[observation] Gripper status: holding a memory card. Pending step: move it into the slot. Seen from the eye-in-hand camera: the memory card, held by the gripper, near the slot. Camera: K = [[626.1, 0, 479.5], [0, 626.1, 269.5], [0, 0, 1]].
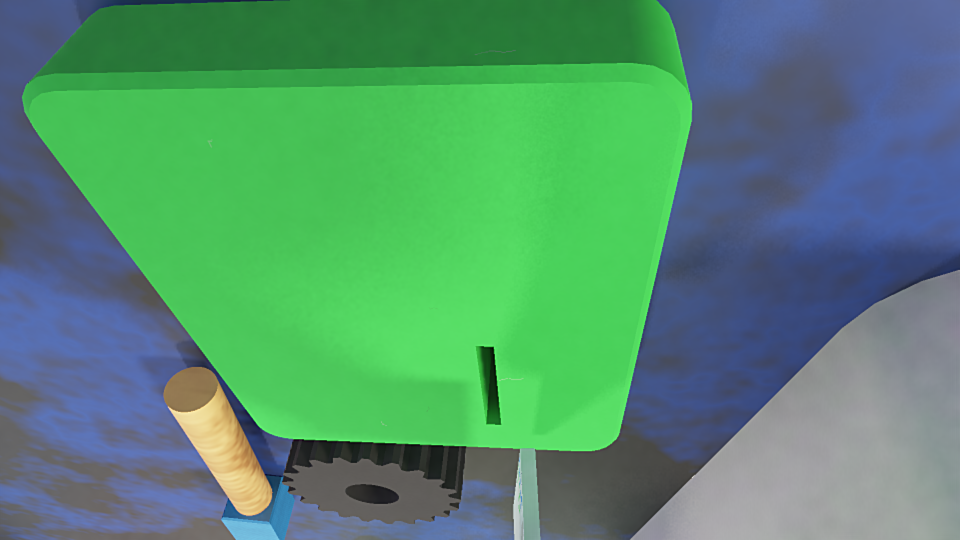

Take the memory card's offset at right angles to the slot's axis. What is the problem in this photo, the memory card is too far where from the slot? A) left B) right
B
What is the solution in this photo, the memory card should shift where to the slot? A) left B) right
A
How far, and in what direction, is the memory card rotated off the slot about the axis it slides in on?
4 degrees clockwise
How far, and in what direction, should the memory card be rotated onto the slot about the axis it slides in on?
4 degrees counterclockwise
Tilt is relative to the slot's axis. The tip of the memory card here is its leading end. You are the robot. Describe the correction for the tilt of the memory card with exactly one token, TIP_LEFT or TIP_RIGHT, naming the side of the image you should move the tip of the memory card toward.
TIP_RIGHT
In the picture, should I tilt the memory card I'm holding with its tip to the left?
No
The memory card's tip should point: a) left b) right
b
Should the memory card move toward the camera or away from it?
toward
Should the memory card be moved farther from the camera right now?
No
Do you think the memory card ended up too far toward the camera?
No
